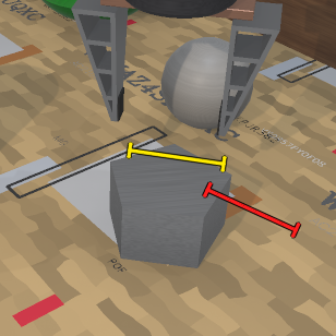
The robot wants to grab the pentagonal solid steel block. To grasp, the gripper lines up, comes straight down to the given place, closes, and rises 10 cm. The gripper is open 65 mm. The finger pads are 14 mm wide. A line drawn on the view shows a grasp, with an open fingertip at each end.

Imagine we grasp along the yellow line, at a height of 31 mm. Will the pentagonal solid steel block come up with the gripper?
No.
